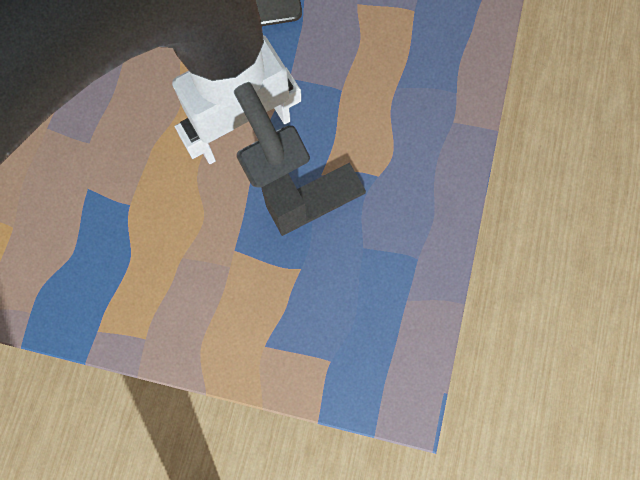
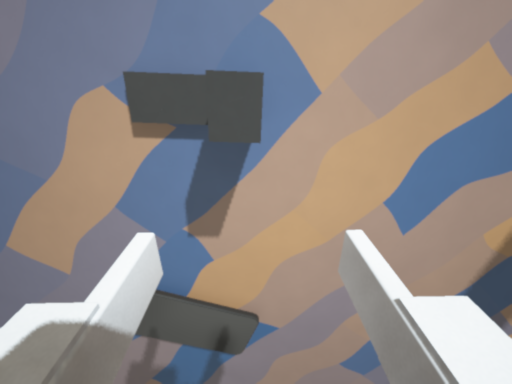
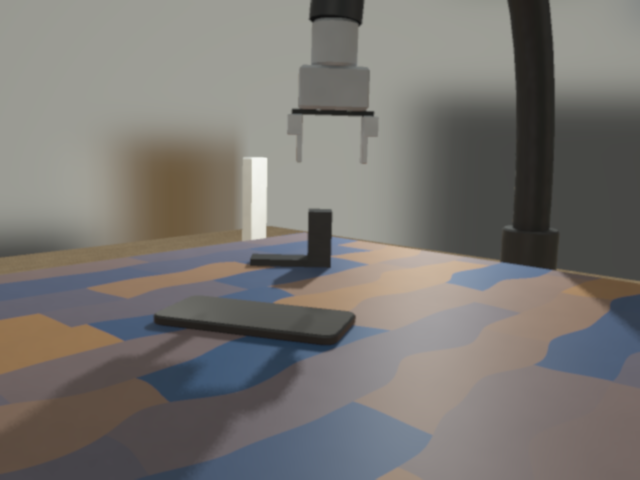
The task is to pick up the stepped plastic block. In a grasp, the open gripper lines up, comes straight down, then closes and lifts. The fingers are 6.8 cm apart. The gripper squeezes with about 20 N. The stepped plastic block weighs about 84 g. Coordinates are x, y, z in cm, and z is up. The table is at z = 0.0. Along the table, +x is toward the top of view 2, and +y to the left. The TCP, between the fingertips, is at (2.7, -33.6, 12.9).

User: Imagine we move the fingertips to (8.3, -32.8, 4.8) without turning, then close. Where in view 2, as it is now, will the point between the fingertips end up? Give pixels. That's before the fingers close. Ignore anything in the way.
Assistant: (236, 88)

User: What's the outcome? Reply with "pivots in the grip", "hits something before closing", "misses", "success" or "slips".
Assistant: success
